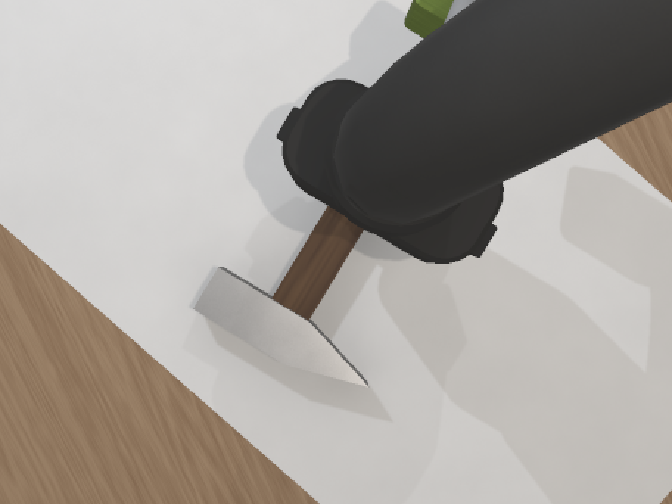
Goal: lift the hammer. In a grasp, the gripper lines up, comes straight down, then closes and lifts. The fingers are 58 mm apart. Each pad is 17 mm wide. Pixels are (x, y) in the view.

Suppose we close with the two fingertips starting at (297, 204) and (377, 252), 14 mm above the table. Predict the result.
It swings in the fingers, since they grip too far from its center of mass.
